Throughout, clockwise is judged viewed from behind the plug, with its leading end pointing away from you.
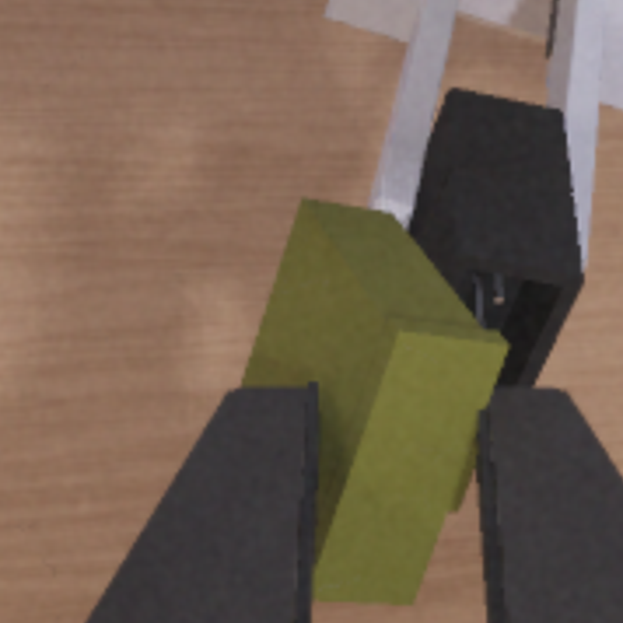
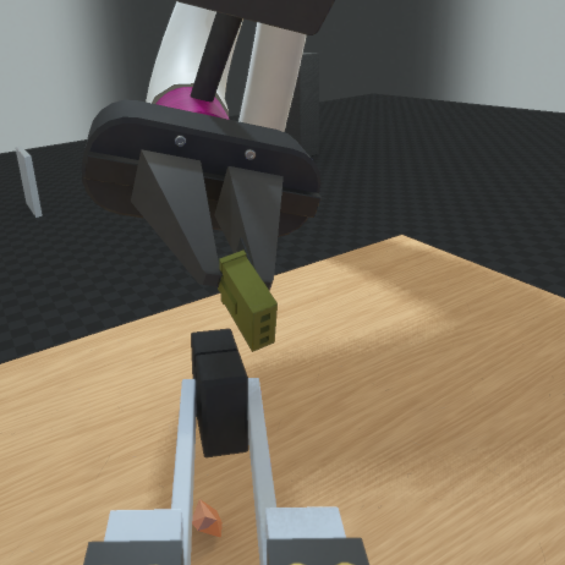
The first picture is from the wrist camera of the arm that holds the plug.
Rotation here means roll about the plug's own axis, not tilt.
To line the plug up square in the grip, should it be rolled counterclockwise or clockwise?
Counterclockwise
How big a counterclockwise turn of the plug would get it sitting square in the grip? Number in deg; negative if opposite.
19
